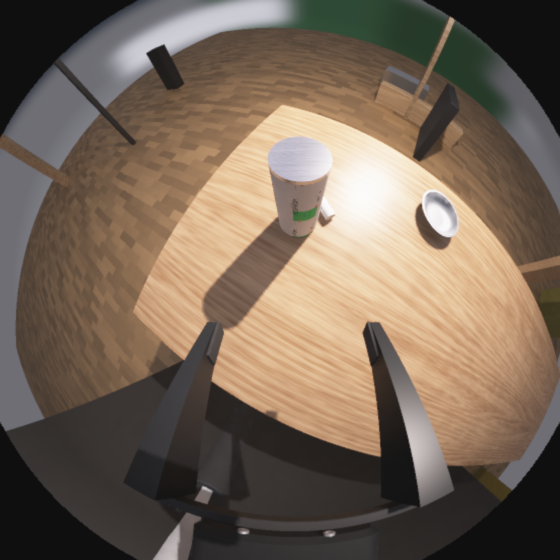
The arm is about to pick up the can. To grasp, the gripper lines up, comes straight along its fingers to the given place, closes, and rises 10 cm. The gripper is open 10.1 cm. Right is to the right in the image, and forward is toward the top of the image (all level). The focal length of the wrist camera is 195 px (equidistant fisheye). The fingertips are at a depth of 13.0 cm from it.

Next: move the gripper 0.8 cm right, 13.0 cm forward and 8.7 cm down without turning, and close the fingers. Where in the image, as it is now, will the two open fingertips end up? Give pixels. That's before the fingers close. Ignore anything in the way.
(258, 212) and (338, 211)

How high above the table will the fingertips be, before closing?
3.8 cm

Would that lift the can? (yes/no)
yes

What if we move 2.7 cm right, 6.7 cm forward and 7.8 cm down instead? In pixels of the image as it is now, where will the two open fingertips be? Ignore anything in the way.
(272, 258) and (360, 258)

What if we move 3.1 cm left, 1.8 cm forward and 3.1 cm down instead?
(203, 301) and (316, 303)
